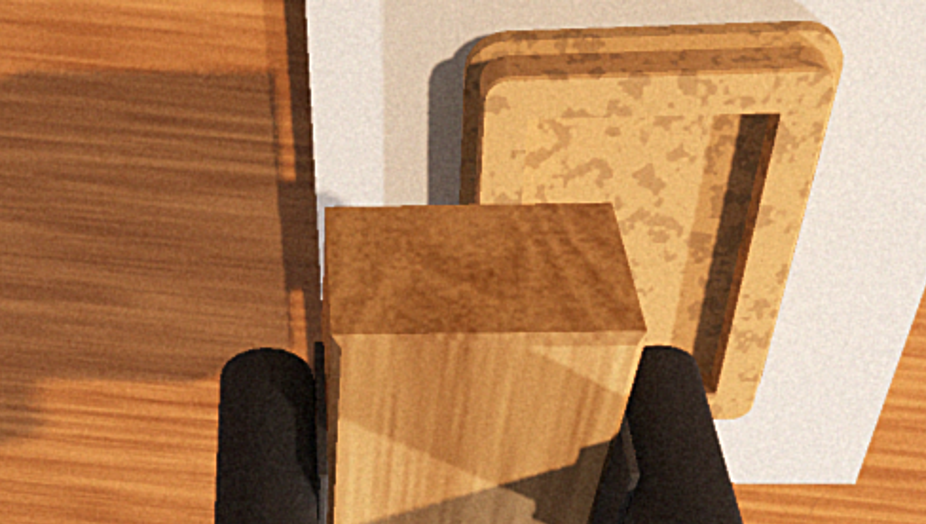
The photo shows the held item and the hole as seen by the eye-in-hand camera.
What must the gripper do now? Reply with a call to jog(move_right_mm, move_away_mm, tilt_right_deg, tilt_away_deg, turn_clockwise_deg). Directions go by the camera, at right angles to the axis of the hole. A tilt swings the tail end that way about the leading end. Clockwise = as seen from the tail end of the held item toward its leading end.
jog(23.8, 15.5, -4, -5, -4)

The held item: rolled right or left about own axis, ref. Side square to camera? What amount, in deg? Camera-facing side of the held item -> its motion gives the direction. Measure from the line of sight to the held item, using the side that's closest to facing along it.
10° right

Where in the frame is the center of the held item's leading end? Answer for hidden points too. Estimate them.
(446, 355)

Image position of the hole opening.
(629, 267)

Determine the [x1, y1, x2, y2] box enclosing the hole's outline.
[506, 112, 781, 393]

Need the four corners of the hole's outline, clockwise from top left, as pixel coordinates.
(528, 119), (781, 112), (716, 393), (506, 393)

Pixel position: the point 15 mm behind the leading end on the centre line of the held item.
(459, 451)

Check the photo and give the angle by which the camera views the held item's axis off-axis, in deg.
46

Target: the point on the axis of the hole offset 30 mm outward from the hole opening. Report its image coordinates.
(657, 417)

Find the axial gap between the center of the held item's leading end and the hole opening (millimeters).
31.5

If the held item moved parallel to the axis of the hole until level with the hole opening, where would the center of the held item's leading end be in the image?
(442, 201)

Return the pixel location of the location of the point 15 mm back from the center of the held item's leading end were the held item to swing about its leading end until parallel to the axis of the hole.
(449, 445)
